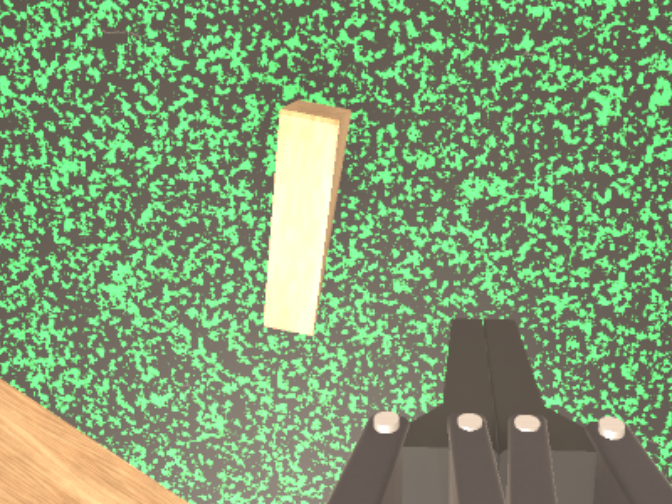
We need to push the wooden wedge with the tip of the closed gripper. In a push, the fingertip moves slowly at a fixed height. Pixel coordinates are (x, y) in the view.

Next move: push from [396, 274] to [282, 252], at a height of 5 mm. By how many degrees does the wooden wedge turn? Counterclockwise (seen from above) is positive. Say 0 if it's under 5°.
-33

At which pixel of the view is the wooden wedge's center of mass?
[306, 196]

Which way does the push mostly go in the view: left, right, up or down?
left
